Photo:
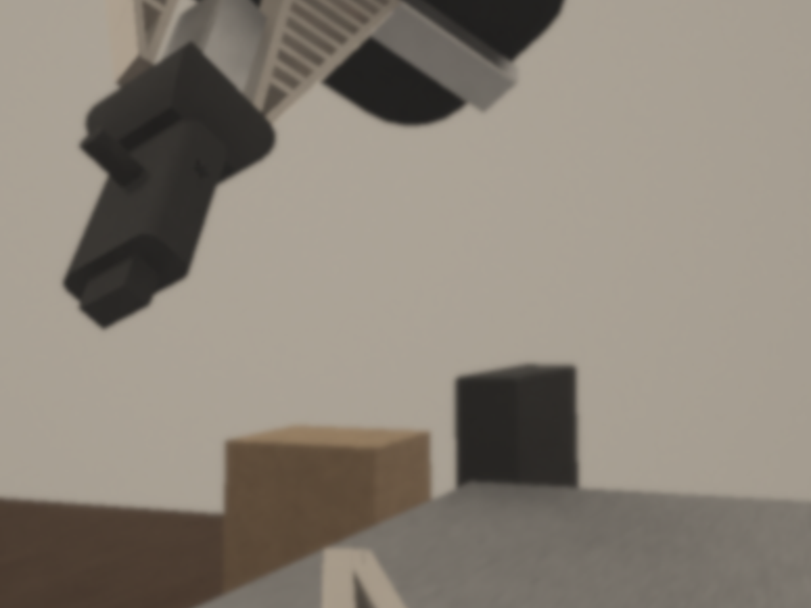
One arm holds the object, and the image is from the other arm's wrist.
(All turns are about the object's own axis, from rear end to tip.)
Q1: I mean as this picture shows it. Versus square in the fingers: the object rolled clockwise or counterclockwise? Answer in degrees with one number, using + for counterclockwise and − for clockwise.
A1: -14
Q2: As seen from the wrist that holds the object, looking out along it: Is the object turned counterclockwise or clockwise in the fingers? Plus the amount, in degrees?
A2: counterclockwise, 14°
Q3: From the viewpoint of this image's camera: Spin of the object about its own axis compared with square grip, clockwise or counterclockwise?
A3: clockwise
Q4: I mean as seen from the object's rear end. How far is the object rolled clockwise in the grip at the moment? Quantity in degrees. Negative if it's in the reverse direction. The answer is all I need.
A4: -14
